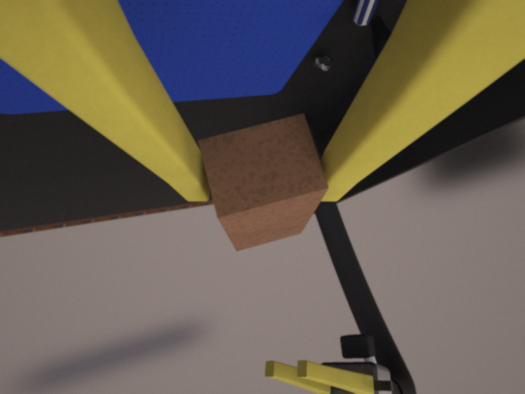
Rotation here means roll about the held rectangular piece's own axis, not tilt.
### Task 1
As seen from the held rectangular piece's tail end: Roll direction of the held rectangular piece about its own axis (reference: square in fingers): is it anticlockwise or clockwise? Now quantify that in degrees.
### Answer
16° anticlockwise

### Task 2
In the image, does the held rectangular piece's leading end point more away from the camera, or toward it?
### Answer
Away
